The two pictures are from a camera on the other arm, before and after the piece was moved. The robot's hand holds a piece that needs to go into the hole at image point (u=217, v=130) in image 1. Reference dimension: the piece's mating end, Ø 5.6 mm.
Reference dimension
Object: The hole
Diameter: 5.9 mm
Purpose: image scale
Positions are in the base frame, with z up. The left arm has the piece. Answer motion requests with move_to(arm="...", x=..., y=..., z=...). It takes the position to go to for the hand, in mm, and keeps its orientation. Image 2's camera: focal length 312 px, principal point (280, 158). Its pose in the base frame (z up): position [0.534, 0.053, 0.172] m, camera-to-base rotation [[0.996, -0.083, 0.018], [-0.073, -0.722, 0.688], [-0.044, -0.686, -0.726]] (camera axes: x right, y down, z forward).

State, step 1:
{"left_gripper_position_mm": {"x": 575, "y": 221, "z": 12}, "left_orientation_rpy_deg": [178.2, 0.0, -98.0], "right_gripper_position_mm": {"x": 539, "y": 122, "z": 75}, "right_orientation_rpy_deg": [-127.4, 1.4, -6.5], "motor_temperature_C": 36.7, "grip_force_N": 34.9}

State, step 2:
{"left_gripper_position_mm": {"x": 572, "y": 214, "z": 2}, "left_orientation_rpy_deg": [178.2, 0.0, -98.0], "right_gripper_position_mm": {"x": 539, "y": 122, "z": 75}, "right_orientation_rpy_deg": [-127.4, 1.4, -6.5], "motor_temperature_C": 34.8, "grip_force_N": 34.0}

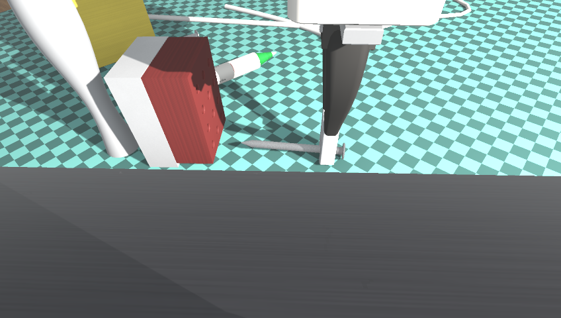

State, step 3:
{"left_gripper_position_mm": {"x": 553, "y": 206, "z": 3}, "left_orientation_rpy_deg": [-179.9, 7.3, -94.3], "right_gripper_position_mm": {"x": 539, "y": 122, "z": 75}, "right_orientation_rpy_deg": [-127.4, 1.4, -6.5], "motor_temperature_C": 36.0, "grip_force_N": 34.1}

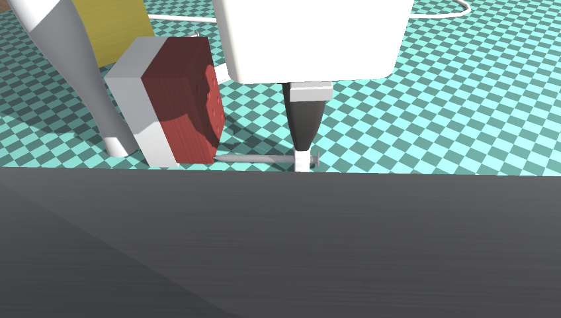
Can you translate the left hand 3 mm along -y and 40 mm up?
move_to(arm="left", x=553, y=203, z=43)
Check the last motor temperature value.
36.0 C
